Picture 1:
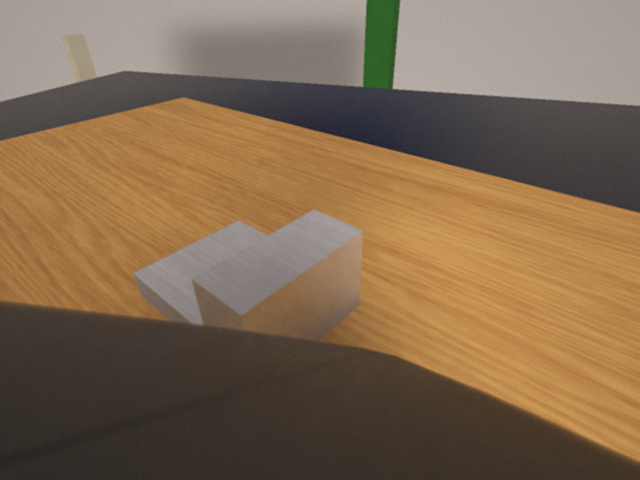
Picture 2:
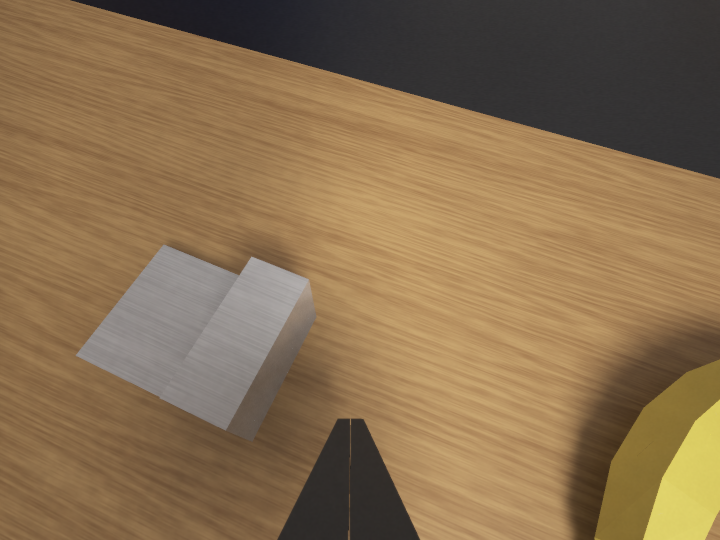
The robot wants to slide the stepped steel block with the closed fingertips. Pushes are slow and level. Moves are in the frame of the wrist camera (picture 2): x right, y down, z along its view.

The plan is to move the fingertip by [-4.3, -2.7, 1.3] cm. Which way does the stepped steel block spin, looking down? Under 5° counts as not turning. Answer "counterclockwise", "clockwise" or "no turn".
no turn
